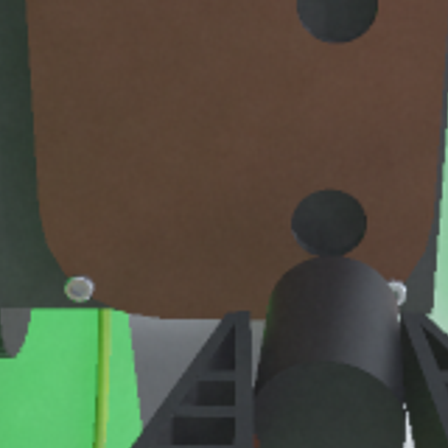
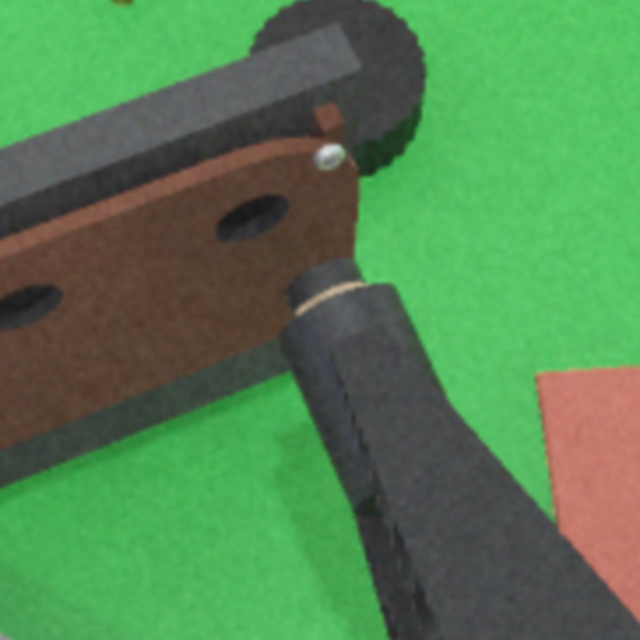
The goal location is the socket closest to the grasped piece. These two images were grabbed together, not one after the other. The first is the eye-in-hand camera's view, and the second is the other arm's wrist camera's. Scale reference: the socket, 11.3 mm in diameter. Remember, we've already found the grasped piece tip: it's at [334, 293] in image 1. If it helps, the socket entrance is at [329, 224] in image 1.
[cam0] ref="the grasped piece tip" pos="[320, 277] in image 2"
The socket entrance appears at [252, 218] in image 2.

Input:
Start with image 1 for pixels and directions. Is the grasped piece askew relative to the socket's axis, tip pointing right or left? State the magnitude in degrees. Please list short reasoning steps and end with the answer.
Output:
Tip at [334, 293]
30 mm back along its center line: [327, 422]
If it were straight, that would be at [349, 426]
The difference has a component of 21.5 px left
At about 8.88 px/mm, that's 21.5 / 8.88 = 2.4 mm
Its rear end leans asin(2.4 / 30) = 5° that way, so its tip points right
=> right, 5 deg

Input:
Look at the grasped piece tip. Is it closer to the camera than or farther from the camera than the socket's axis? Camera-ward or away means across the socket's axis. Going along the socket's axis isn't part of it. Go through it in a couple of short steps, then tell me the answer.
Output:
Image 1: tip at [334, 293], socket at [329, 224]
Image 2: tip at [320, 277], socket at [252, 218]
Let g be the gap along the axis, d the offset away from image 1's camera, and s the offset to the right in image 1
s ≈ -0.4 mm
In image 1 it looks 9.6 mm out along the axis: 0.44 g + 0.9 d = 9.6
In image 2 it looks 11.1 mm out along the axis: 0.9 g + 0.02 d - 0.44 s = 11.1
Solving: g = 12.0 mm, d = 4.8 mm
=> farther

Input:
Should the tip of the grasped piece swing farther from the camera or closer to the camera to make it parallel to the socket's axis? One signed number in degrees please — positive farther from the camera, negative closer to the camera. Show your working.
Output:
If it were straight, the grasped piece would be seen about 30° from end-on
It's seen about 29° from end-on
Its rear end leans 30 - 29 = 1° closer to the camera, so its tip points farther from the camera
=> -1
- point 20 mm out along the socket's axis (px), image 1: [337, 291]
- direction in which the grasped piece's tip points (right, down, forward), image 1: [0.10, -0.32, 0.94]
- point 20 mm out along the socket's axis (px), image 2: [311, 341]
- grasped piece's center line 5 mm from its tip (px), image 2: [334, 309]
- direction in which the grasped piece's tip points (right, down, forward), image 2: [-0.39, -0.87, 0.31]
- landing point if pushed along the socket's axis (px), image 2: [284, 205]
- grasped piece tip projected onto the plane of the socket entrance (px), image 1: [329, 253]
